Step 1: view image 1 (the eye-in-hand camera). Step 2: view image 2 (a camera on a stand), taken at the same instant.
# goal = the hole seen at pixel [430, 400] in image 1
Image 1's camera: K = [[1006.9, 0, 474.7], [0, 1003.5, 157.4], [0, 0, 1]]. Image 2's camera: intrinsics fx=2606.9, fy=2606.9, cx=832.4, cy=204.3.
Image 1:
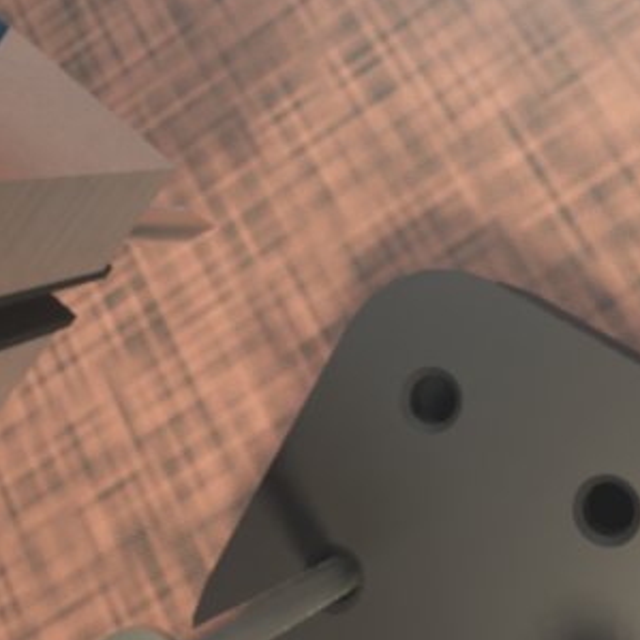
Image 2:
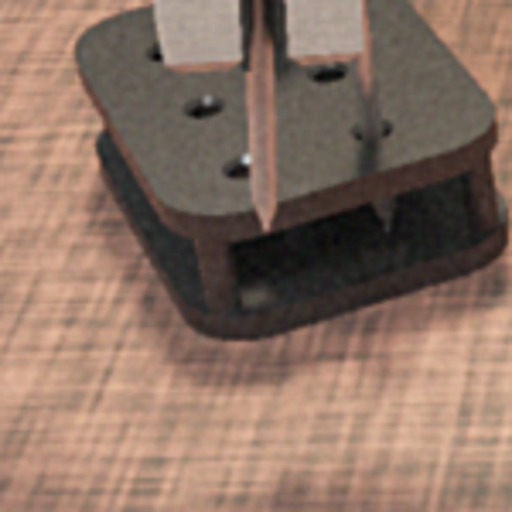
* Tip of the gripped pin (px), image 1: [212, 226]
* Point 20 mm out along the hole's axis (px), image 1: [357, 411]
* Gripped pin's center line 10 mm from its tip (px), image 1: [151, 224]
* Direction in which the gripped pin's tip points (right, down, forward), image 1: [0.32, 0.09, 0.94]
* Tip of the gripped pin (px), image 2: [266, 229]
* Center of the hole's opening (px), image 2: [244, 167]
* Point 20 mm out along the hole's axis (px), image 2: [221, 49]
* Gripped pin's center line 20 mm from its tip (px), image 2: [261, 101]
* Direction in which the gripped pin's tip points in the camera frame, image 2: [-0.08, 0.85, 0.52]
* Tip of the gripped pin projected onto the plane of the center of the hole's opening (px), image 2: [273, 267]
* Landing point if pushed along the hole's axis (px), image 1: [241, 233]

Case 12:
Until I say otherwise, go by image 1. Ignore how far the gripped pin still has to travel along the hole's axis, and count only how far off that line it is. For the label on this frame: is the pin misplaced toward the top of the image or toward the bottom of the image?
Top

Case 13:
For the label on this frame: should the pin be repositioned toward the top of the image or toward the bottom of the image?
Bottom

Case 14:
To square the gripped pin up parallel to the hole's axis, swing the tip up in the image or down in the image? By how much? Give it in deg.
5.6° down

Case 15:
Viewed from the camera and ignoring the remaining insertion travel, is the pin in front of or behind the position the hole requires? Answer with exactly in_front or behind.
behind

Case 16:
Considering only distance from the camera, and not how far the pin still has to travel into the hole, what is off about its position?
It is too far from the camera

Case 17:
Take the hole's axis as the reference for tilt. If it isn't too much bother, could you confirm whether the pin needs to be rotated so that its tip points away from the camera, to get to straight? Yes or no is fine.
Yes

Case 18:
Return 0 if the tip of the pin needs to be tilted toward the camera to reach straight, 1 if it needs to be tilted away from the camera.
1
